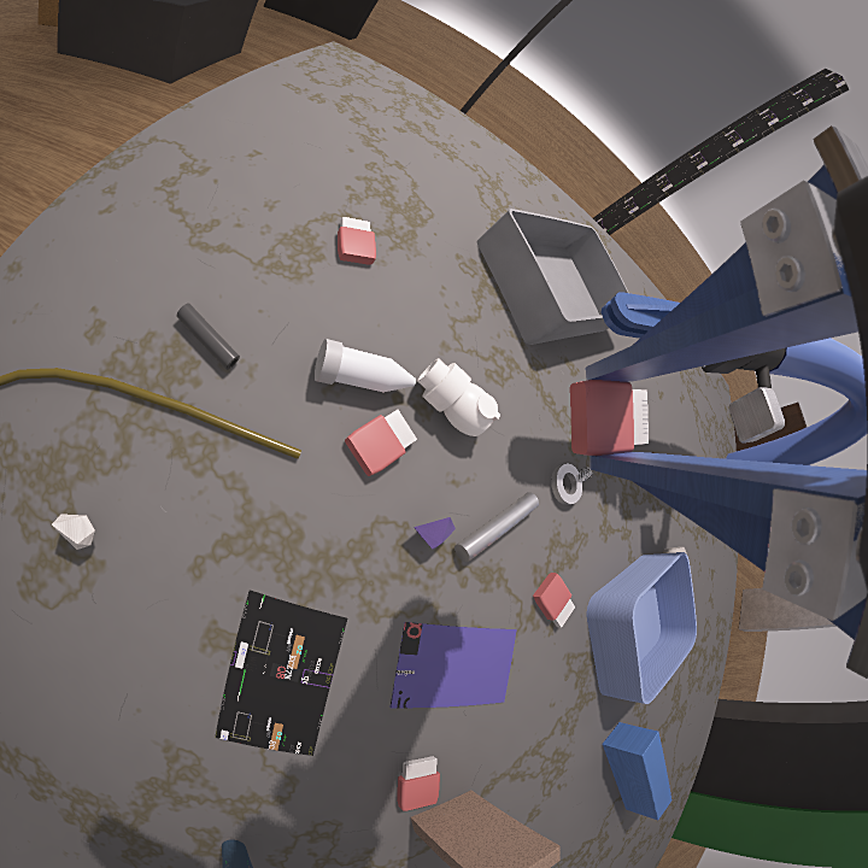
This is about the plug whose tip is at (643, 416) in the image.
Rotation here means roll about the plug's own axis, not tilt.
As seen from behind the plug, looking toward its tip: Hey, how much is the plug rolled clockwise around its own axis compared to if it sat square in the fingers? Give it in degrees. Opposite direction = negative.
+1
